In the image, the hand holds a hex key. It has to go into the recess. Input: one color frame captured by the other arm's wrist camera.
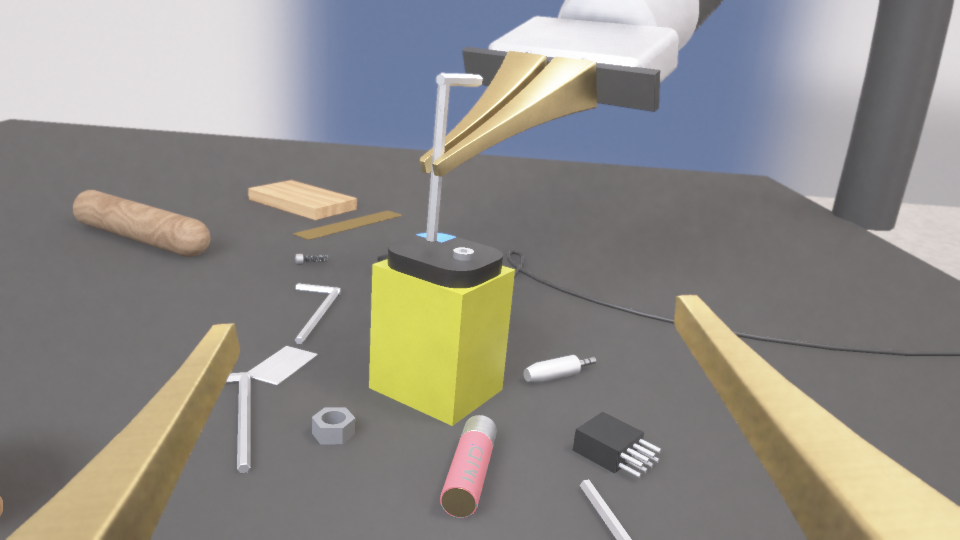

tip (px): x=431, y=240
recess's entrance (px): x=463, y=250
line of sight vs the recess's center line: 71.1°
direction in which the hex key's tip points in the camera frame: [-0.10, 0.94, 0.31]
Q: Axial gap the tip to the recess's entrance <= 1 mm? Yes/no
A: yes
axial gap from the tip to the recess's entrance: 0.2 mm
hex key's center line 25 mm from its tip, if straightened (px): x=434, y=188
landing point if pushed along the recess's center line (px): x=431, y=241
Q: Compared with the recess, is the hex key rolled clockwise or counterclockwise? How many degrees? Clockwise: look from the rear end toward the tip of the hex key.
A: Can't tell exactly from this view: probably between 34.0° clockwise and 8.0° counterclockwise. I'd look again from closer, or from another side.
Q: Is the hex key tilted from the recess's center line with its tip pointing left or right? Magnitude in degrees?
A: 1.1° left
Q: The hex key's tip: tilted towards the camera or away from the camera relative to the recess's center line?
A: towards
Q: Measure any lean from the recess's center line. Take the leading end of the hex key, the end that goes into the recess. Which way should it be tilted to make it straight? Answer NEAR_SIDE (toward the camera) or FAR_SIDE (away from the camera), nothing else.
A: FAR_SIDE
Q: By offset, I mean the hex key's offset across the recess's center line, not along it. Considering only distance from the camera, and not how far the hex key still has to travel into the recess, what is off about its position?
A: It is too far from the camera
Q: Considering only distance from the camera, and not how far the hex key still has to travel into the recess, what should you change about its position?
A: Move it closer to the camera
